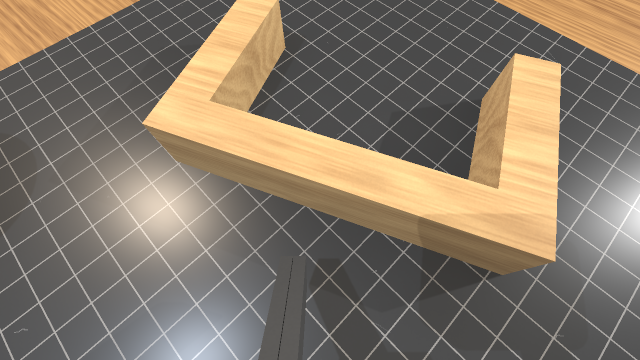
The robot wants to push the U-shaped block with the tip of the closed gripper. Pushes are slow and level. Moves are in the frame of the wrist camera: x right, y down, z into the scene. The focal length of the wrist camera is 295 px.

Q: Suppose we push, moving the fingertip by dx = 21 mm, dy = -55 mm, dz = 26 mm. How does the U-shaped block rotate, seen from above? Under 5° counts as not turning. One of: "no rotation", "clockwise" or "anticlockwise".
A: no rotation

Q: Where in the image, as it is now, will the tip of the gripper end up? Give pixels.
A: (345, 129)

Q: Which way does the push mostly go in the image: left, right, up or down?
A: up

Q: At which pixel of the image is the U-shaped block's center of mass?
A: (348, 138)

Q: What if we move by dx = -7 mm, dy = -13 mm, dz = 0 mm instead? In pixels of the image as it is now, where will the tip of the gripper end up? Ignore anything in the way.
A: (275, 235)

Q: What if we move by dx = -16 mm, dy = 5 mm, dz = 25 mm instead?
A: (262, 264)

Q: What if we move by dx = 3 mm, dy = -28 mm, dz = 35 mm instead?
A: (306, 188)

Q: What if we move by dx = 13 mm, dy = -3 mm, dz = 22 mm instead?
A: (329, 247)
